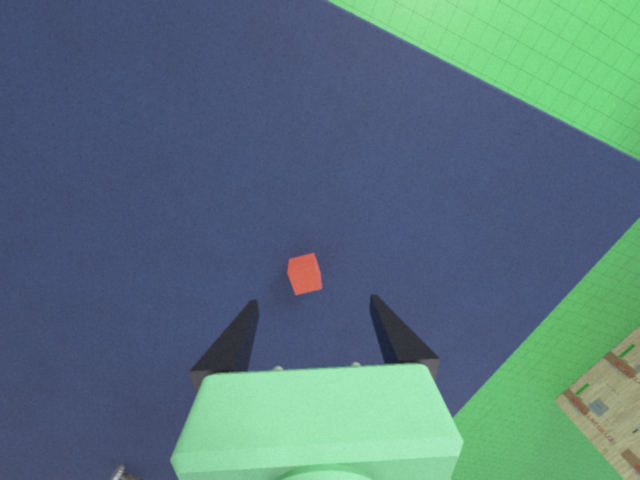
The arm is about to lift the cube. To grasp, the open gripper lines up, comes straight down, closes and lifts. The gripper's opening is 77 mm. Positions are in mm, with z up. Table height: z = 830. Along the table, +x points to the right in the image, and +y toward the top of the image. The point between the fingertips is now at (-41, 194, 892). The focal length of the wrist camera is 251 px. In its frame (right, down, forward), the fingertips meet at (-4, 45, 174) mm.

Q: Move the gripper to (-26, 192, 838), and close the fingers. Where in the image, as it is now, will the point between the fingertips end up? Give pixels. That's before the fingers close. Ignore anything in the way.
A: (329, 266)

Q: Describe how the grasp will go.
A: It's held firmly, and lifts cleanly.
